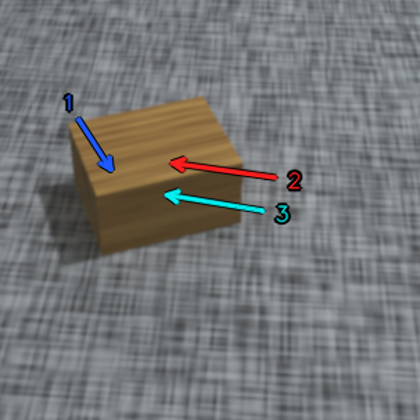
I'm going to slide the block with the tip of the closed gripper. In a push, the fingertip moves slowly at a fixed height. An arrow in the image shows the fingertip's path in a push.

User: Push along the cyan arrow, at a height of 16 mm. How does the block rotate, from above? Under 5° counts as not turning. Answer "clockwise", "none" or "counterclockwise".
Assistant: none
